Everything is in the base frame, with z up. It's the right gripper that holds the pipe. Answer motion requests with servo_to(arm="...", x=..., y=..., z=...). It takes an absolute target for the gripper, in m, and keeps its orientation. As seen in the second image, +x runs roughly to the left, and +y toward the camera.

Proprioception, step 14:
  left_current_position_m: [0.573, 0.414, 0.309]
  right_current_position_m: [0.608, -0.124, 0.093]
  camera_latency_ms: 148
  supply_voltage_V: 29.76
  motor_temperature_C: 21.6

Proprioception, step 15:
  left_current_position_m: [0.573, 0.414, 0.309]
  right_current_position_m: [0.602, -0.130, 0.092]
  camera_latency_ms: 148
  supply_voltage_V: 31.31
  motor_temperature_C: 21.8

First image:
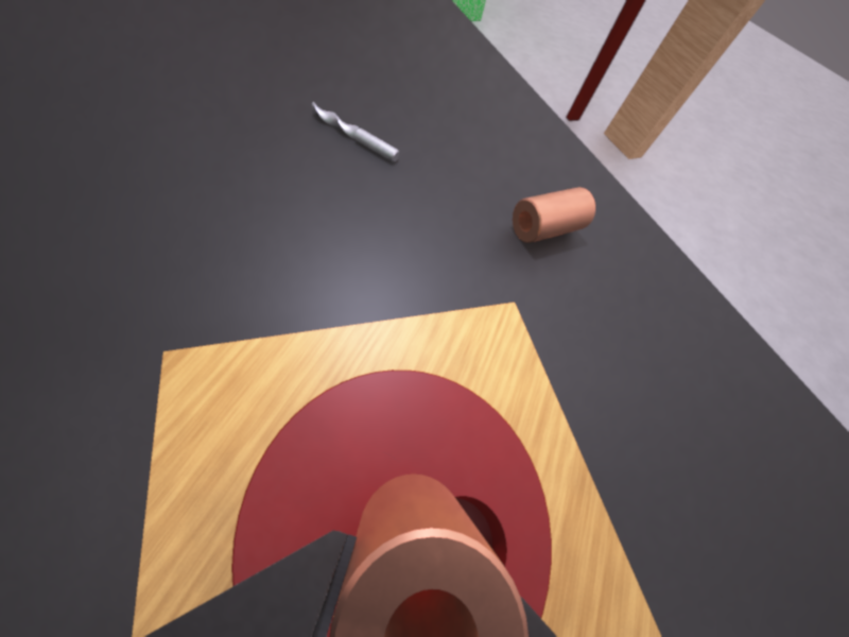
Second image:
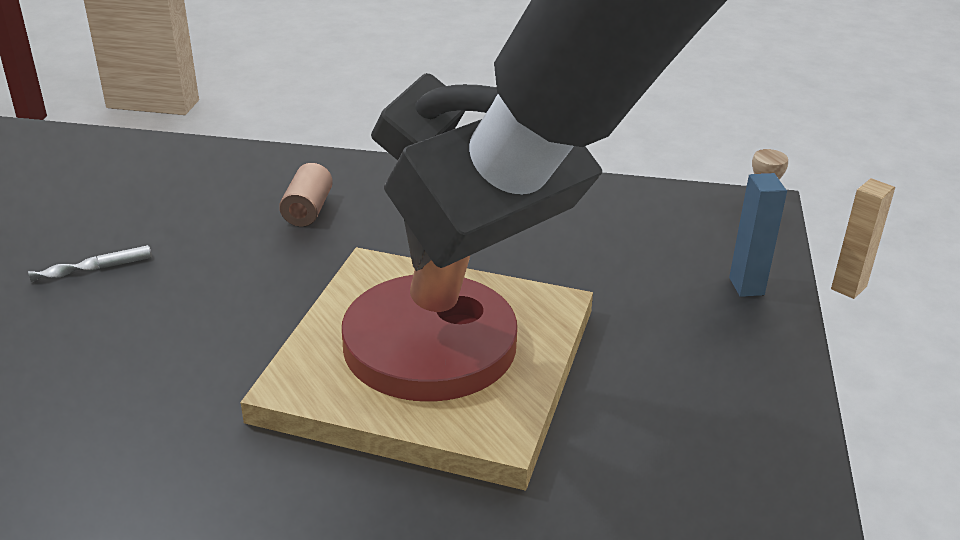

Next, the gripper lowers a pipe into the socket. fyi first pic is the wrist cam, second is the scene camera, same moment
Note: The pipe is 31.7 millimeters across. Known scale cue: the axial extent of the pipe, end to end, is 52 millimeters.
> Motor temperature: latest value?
21.8 C
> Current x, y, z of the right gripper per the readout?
[0.602, -0.130, 0.092]
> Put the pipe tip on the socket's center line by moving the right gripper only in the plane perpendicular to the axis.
servo_to(arm="right", x=0.585, y=-0.147, z=0.092)
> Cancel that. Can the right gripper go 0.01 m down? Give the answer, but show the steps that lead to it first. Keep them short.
Now at [0.602, -0.130, 0.092]
Move by [0.000, 0.000, -0.010]
x: 0.602 + 0.000 = 0.602
y: -0.130 + 0.000 = -0.130
z: 0.092 - 0.010 = 0.082
Answer: servo_to(arm="right", x=0.602, y=-0.130, z=0.082)
